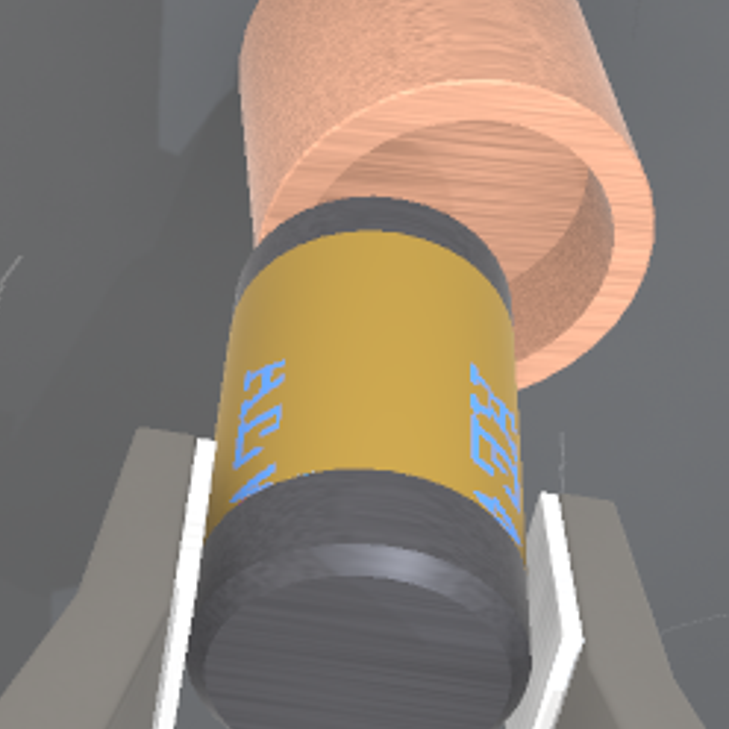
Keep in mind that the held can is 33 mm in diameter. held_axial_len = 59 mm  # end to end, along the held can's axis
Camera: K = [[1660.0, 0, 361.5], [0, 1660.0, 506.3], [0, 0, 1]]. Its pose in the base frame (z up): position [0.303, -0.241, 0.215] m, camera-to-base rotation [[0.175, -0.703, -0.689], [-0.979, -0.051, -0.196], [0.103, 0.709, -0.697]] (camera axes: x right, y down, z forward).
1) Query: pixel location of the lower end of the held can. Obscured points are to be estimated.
[373, 303]

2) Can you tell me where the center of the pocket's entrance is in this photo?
[457, 257]

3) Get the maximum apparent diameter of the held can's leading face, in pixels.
241

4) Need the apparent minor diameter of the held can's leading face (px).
193

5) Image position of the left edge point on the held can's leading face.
[256, 319]

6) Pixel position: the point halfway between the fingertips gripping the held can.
[361, 543]

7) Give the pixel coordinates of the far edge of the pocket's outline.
[478, 374]

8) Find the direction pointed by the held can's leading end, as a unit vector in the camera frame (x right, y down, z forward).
[0.03, -0.69, 0.72]

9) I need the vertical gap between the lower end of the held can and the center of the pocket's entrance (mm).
13.2

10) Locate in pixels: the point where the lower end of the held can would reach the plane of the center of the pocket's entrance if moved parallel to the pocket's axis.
[362, 238]

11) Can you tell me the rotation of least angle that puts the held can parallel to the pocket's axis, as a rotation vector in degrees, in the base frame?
[8, 0, 0]

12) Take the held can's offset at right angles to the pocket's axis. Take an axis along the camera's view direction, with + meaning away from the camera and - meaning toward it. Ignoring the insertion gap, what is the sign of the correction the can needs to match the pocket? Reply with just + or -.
+

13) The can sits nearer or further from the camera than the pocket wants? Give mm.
Nearer, 6.2 mm.

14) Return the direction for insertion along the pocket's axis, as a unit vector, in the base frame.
[0.00, 0.00, -1.00]

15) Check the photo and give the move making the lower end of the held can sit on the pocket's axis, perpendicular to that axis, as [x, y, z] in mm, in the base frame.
[-1.8, -12.7, 0.0]

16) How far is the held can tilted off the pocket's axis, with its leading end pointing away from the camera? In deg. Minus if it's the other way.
+3.1

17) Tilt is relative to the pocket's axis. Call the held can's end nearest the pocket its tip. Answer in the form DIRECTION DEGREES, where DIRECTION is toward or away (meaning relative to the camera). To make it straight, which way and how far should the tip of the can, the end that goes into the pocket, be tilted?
toward 3.1

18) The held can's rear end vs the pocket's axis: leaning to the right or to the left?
left

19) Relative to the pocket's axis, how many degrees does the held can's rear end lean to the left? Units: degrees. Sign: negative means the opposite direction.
+7.2
